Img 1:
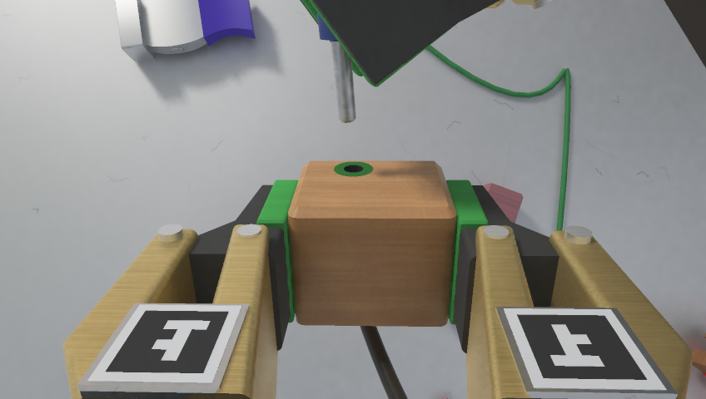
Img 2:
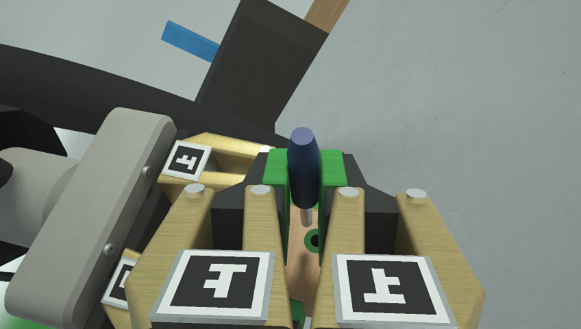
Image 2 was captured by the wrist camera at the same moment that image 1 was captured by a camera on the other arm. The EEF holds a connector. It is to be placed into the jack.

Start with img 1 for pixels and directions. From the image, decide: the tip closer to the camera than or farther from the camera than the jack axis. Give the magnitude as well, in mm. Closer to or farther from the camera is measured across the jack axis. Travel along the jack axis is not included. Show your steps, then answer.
Img 1: tip at [347, 121], jack at [353, 168]
Img 2: tip at [306, 222], jack at [316, 240]
Let g be the gap along the axis, d the offset away from img 1's camera, and s the offset to the right in img 1
s ≈ -1.2 mm
In img 1 it looks 10.6 mm out along the axis: 0.92 g + 0.38 d = 10.6
In img 2 it looks -2.8 mm across the axis (right is positive): 0.96 d - 0.28 s = -2.8
Solving: g = 12.9 mm, d = -3.3 mm
Answer: 3.3 mm closer

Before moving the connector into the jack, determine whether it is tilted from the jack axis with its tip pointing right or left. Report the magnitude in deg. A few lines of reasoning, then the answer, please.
Tip at [347, 121]
10 mm back along its center line: [343, 75]
If it were straight, that would be at [346, 75]
The difference has a component of 3.0 px left
At about 4.68 px/mm, that's 3.0 / 4.68 = 0.6 mm
Its back end leans asin(0.6 / 10) = 3° that way, so its tip points right
Answer: 3 degrees right

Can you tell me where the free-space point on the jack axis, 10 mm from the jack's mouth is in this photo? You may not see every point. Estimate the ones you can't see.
[352, 128]

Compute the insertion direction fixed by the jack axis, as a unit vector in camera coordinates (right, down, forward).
[0.01, 0.90, 0.43]

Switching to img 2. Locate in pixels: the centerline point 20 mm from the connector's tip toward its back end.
[305, 193]

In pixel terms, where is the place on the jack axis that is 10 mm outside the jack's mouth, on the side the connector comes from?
[315, 230]

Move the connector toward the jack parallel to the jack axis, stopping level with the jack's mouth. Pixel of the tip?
[308, 236]

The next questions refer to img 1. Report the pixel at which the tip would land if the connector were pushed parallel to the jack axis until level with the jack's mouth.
[348, 174]

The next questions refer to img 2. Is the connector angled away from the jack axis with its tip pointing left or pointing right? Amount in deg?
2 degrees left

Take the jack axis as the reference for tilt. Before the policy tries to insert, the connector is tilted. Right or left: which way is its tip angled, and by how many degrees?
Left, 2 degrees
